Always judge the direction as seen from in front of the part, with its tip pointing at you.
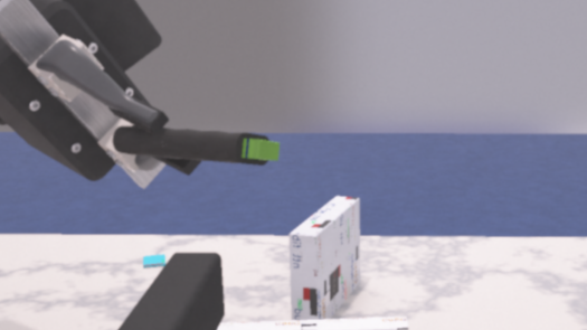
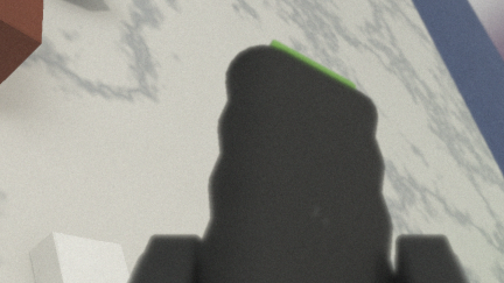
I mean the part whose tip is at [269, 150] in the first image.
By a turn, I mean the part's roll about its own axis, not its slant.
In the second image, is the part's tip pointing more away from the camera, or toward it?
away

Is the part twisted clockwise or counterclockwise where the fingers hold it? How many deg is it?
32 degrees counterclockwise
